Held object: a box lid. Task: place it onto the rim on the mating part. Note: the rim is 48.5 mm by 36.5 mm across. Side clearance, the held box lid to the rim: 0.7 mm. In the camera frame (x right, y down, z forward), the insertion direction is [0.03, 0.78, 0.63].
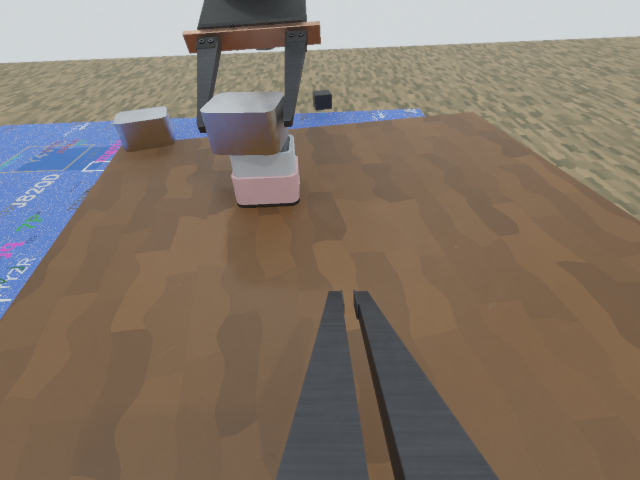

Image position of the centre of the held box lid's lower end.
(251, 142)
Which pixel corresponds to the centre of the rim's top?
(262, 144)
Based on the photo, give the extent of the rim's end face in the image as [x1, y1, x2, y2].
[227, 134, 293, 156]
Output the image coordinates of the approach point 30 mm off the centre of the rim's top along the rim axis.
(256, 105)
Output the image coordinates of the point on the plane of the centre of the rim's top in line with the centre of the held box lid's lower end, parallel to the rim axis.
(252, 146)
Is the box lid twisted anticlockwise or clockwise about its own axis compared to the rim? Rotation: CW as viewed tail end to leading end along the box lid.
clockwise
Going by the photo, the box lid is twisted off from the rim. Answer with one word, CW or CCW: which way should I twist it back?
CCW
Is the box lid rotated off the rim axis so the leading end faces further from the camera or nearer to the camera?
further
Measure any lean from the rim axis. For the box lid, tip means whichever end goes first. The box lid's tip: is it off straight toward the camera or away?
Away, by 2°.
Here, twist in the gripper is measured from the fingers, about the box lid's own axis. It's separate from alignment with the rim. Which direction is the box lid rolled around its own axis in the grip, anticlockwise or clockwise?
clockwise
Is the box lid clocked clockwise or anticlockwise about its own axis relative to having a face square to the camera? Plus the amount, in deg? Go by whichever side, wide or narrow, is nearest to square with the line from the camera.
clockwise, 22 degrees
